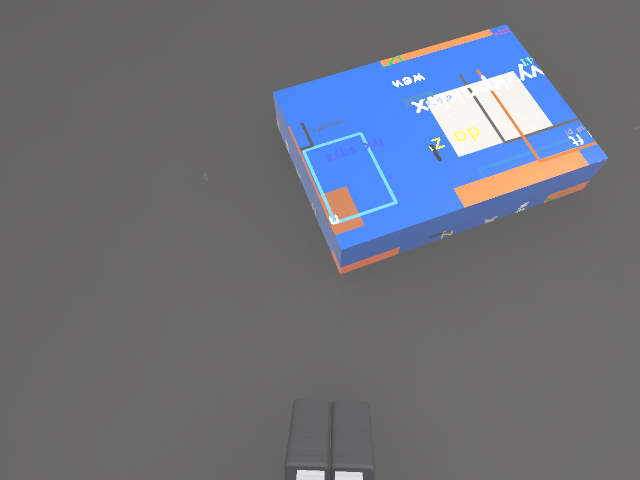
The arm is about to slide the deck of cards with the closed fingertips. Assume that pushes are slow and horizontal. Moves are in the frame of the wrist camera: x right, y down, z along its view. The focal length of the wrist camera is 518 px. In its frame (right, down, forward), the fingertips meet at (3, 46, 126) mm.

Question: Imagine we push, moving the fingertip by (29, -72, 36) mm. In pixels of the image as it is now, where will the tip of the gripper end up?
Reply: (422, 158)

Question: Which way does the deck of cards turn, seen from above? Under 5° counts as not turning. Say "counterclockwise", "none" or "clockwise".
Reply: clockwise

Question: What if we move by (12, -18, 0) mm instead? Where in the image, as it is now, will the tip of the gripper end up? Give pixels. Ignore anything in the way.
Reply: (380, 358)

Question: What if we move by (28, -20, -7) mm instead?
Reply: (455, 354)

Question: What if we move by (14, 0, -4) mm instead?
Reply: (391, 437)
